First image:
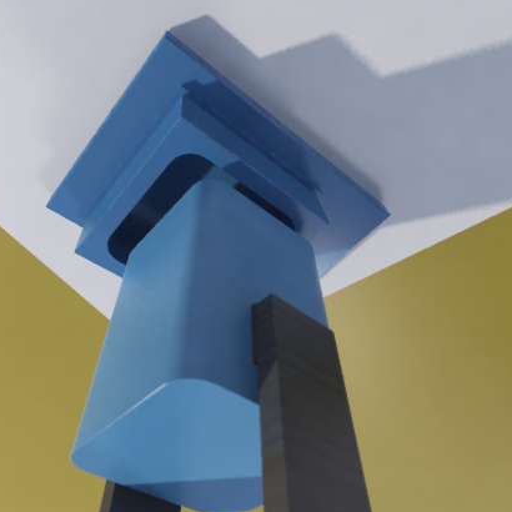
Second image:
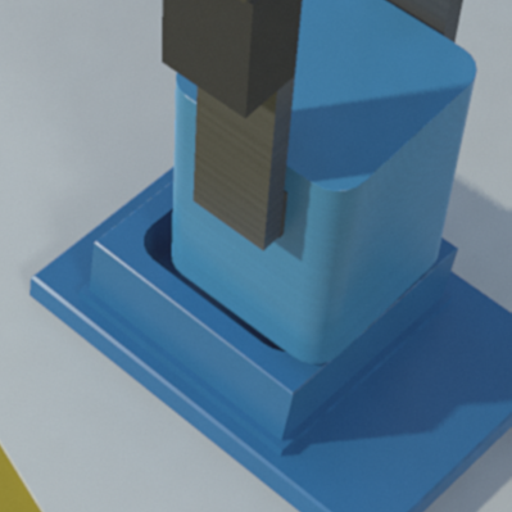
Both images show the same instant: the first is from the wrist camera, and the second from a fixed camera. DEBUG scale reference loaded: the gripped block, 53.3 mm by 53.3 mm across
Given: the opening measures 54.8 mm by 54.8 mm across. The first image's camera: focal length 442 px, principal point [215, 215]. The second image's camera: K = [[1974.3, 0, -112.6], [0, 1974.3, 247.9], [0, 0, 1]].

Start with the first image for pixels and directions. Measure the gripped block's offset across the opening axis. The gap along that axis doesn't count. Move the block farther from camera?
No

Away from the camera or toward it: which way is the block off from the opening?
away

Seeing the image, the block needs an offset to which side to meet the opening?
The left

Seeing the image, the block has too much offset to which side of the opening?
The right

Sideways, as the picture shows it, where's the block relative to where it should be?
Too far right

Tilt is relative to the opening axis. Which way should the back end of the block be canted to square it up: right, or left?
It should be canted right.

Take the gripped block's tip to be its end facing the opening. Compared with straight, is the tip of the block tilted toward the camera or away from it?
The tip is tilted 4° toward the camera.
